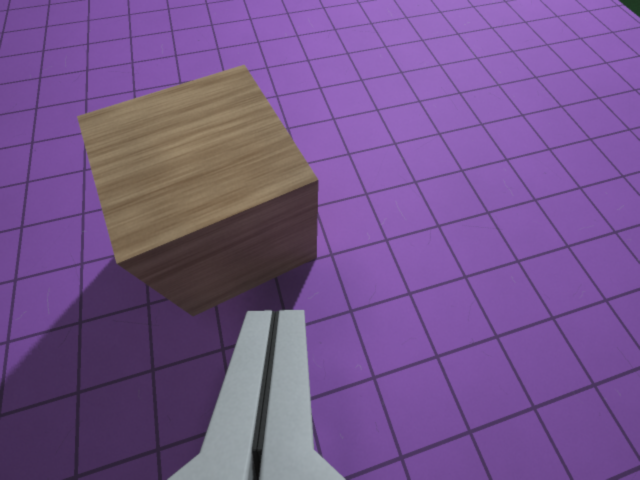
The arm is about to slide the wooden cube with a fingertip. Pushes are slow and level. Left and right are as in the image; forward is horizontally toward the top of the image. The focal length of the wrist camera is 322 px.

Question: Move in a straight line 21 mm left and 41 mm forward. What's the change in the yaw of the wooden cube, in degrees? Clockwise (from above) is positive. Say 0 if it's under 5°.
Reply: 0
